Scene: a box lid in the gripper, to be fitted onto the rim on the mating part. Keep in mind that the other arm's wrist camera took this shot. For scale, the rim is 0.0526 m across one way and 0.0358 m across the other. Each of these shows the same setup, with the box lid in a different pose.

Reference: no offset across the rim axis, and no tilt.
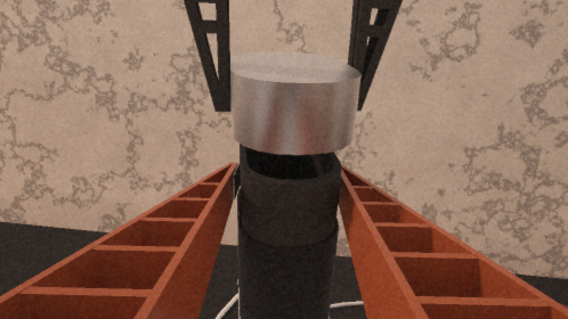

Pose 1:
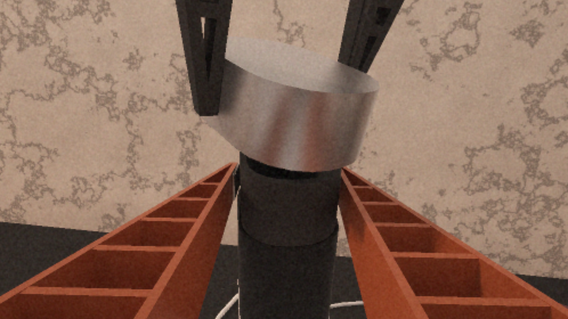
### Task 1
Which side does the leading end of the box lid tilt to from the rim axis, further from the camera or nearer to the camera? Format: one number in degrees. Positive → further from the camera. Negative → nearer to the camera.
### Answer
3
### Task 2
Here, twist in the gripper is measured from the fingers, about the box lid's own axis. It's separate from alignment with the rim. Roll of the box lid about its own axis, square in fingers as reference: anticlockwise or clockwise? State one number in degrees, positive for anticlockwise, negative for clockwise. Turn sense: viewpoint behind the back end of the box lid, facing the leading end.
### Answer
6
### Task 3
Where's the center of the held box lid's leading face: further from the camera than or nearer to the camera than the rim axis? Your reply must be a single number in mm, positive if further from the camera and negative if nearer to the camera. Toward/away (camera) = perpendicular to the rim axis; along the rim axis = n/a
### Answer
-16.3
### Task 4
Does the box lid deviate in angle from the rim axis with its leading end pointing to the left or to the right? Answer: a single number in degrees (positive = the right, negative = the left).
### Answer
-8
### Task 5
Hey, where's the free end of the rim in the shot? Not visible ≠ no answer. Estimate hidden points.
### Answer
[287, 151]
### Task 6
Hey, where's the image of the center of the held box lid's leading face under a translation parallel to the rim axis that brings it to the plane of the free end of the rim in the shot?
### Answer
[273, 169]
